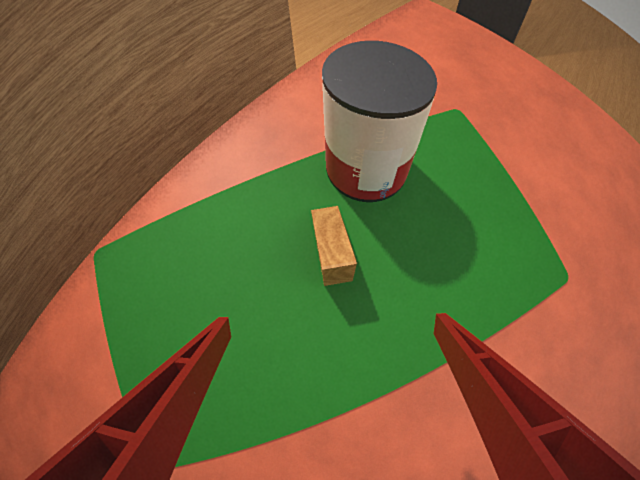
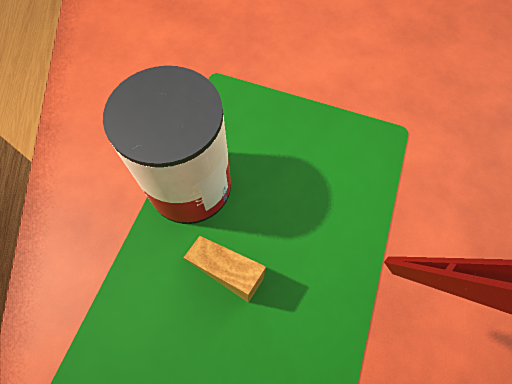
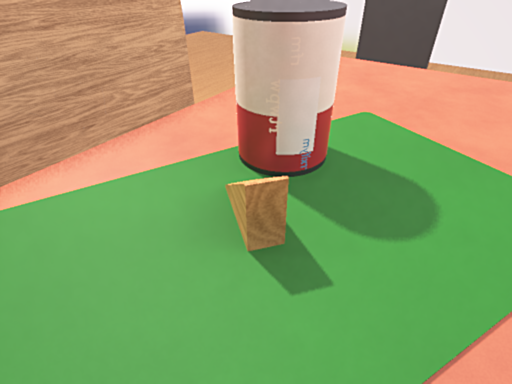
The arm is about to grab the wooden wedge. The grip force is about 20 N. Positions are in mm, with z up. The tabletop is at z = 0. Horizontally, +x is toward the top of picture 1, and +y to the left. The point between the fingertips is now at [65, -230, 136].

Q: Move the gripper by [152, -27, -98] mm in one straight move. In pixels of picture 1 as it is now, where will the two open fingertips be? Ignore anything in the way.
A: [319, 143] and [406, 143]

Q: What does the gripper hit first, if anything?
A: The can

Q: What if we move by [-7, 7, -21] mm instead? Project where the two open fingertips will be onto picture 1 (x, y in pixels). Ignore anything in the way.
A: [228, 349] and [403, 349]

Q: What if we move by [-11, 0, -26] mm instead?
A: [247, 359] and [417, 356]

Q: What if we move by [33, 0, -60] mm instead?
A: [266, 279] and [397, 276]

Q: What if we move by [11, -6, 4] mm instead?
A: [244, 293] and [451, 288]
